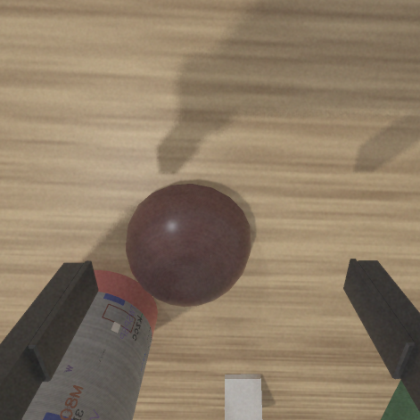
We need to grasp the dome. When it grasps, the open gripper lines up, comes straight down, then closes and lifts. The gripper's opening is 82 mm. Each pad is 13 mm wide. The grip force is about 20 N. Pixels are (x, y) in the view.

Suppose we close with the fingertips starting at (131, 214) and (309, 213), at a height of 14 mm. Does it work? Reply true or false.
false
